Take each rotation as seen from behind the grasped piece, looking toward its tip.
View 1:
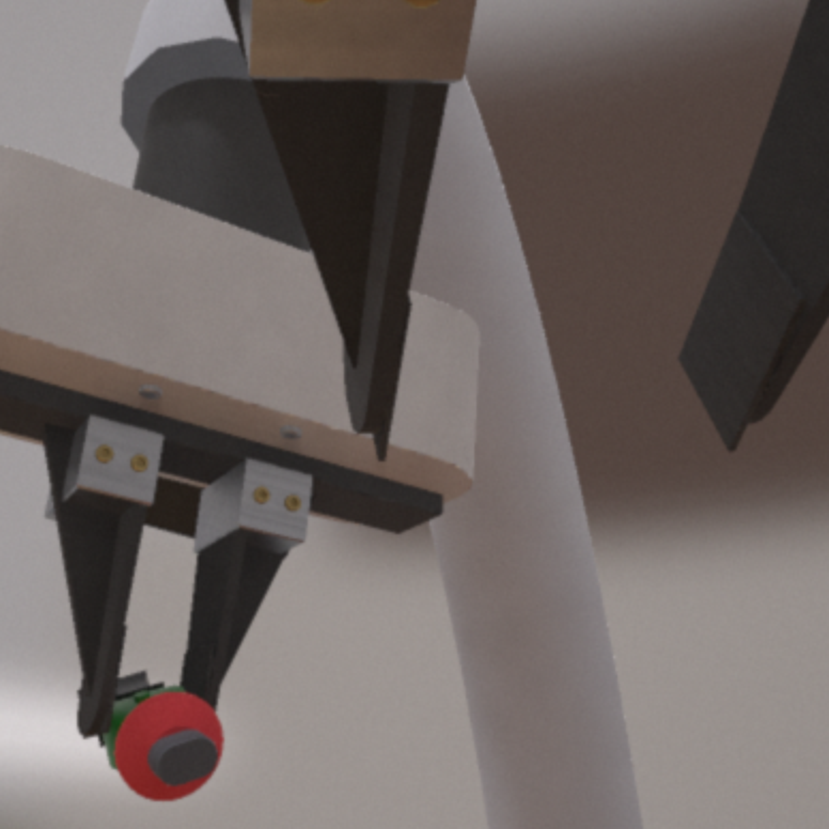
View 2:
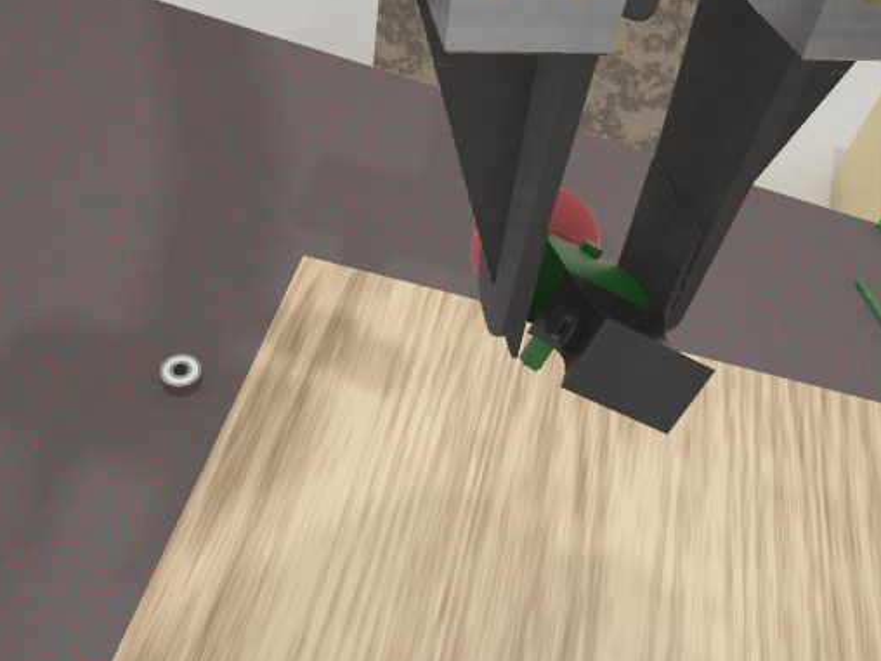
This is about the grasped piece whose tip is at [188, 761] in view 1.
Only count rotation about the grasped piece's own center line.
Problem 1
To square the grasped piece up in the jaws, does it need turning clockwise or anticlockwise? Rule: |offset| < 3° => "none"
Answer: anticlockwise
